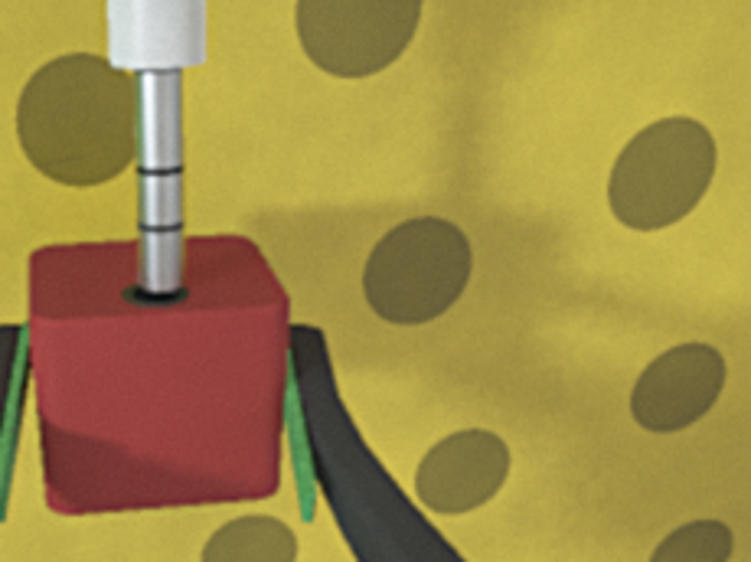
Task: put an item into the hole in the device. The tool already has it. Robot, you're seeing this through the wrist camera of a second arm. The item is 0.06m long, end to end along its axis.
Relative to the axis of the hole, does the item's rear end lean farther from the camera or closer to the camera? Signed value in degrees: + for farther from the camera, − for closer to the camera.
2
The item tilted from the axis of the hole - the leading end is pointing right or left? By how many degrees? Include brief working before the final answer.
Leading end at [162, 288]
30 mm back along its center line: [157, 62]
If it were straight, that would be at [158, 63]
The difference has a component of 1.0 px left
At about 8.05 px/mm, that's 1.0 / 8.05 = 0.1 mm
Its rear end leans asin(0.1 / 30) = 0° that way
=> 0°
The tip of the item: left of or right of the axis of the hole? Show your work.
Leading end at [162, 288], hole at [155, 293]
Gap along the axis ≈ 0.2 mm
Pushed straight in, it lands at [162, 290]
Its miss has a component of 6.7 px right
Scale that way ≈ 7.18 px/mm
Offset = 6.7 / 7.18 = 0.9 mm
=> right
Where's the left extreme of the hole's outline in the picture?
[131, 294]
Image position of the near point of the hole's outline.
[155, 303]
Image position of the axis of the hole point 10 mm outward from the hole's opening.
[154, 224]
